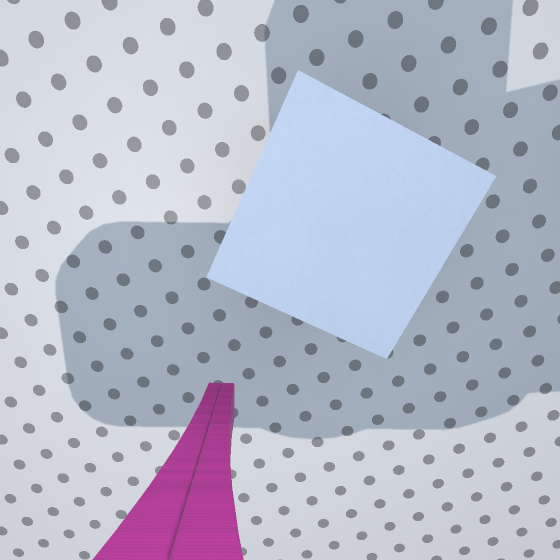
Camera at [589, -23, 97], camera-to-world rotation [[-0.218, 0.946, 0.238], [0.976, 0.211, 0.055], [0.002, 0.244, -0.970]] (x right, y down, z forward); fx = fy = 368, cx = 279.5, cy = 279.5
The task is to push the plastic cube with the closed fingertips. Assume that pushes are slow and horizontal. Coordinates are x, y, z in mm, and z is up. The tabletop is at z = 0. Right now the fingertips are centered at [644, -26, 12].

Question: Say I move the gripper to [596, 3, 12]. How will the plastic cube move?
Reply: It slides, and turns counterclockwise by about 45° (seen from above).

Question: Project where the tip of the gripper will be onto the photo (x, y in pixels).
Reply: [383, 240]

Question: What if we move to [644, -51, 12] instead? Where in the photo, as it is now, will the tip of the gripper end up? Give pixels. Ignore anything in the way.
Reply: [128, 379]

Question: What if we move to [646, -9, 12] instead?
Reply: [284, 413]

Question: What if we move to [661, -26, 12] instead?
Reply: [211, 449]

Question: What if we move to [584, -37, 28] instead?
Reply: [209, 139]
